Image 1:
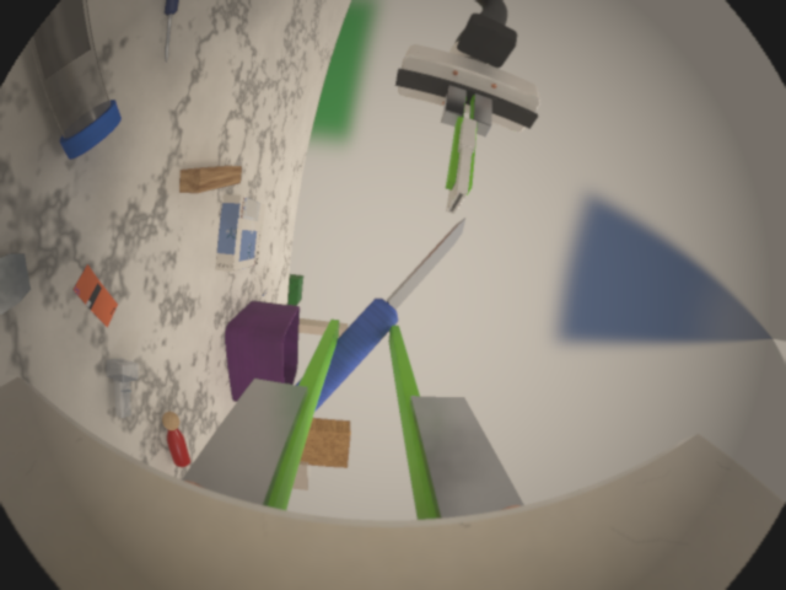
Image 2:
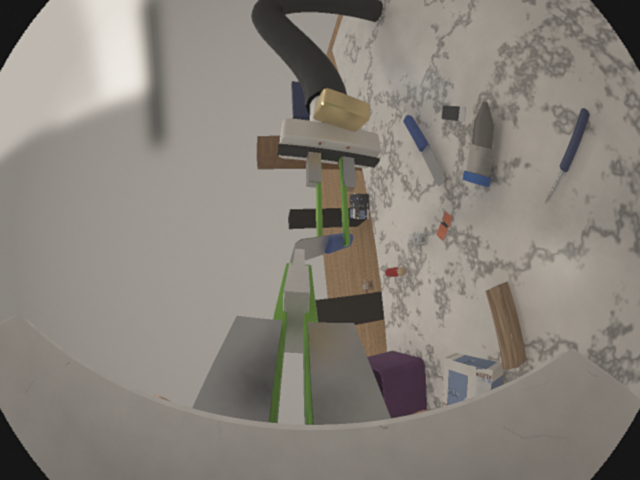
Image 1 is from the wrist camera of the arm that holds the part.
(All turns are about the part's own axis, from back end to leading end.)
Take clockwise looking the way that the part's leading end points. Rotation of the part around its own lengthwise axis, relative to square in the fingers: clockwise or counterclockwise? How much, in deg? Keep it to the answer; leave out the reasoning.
counterclockwise, 15 deg

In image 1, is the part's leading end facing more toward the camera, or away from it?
away
